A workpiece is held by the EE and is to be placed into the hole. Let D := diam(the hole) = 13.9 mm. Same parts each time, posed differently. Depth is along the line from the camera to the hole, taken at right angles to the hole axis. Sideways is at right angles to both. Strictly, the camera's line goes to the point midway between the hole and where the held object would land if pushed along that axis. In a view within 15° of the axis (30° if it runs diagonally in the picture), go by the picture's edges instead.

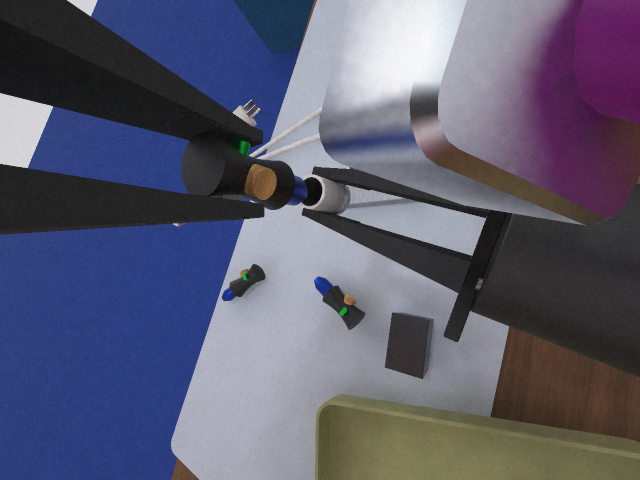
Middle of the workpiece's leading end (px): [301, 193]
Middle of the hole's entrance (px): [310, 191]
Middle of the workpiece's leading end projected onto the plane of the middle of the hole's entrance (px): [310, 195]
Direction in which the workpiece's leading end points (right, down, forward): [0.50, 0.01, 0.87]

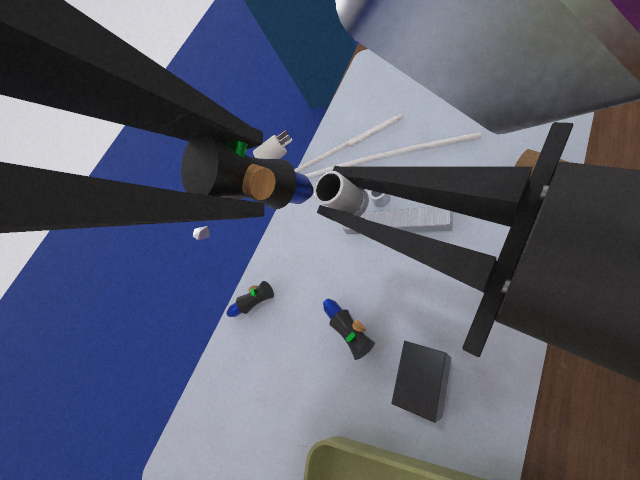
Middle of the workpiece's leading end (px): [307, 191]
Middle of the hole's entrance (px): [327, 187]
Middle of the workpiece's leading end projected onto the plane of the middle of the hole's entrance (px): [320, 198]
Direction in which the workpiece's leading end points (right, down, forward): [0.58, -0.01, 0.82]

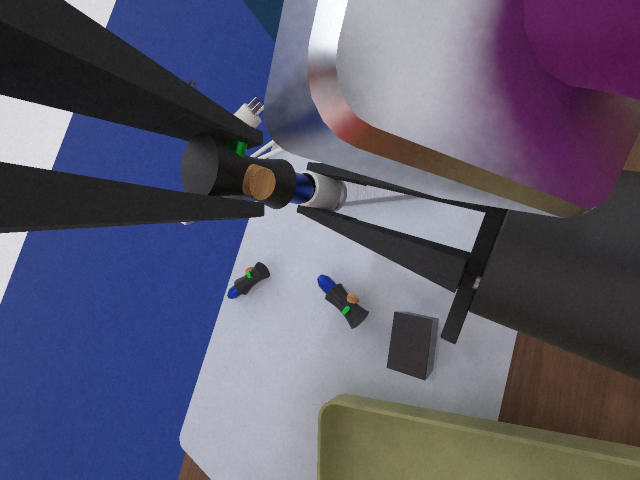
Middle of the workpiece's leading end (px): [307, 191]
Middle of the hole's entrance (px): [303, 188]
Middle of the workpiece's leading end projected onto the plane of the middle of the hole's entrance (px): [311, 191]
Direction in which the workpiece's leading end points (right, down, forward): [0.58, -0.01, 0.82]

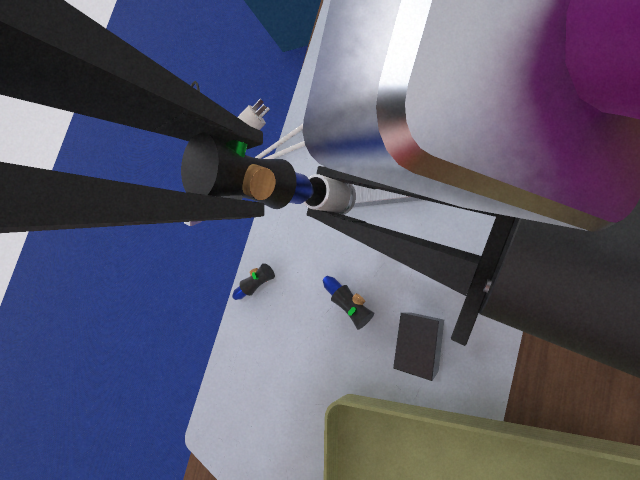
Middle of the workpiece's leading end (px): [307, 191]
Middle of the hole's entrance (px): [314, 191]
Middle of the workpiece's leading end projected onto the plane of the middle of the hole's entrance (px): [317, 193]
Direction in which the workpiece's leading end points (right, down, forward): [0.58, -0.01, 0.82]

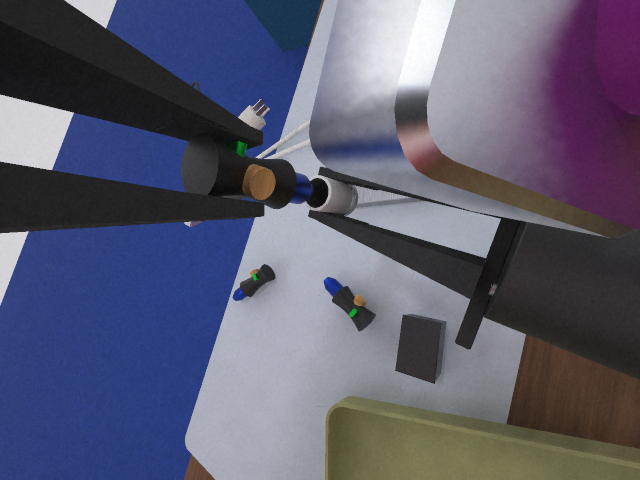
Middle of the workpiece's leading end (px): [307, 191]
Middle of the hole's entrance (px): [316, 193]
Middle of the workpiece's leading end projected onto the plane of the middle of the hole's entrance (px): [316, 193]
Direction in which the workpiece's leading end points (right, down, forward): [0.58, -0.01, 0.82]
